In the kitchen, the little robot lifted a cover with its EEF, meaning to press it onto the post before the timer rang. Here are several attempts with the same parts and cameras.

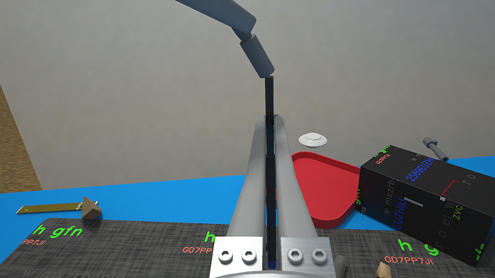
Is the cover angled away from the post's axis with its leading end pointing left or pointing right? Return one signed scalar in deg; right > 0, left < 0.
27

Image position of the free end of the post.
(269, 76)

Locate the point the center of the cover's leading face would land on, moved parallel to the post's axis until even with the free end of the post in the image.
(267, 77)

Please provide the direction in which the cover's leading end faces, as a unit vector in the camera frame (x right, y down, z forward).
[0.50, 0.72, 0.48]

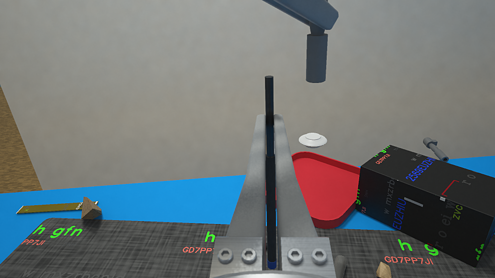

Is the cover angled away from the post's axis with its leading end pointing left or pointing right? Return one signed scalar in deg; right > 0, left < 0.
1

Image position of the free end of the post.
(269, 76)

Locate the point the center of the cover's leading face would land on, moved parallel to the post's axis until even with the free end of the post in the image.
(315, 85)

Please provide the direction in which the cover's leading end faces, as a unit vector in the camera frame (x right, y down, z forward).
[0.05, 0.90, 0.43]

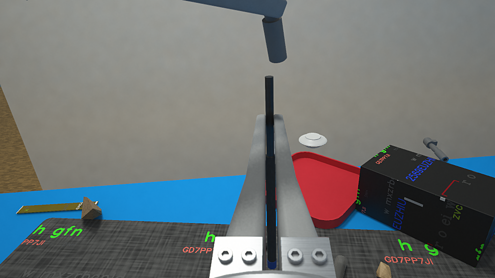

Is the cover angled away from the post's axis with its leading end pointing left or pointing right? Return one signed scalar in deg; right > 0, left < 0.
8

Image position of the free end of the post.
(269, 76)

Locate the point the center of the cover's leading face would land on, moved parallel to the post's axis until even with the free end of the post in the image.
(278, 79)

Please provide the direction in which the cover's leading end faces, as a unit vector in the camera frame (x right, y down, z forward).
[0.20, 0.72, 0.66]

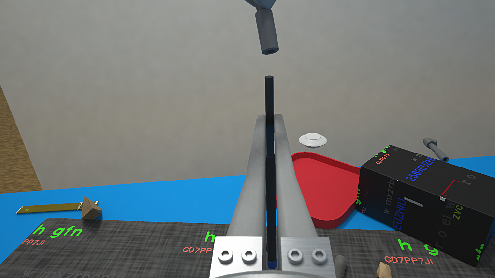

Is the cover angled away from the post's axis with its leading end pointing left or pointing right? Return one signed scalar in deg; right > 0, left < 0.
9

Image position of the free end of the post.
(269, 76)

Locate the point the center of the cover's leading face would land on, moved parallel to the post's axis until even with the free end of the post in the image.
(270, 76)

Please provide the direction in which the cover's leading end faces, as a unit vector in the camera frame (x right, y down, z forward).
[0.17, 0.98, -0.07]
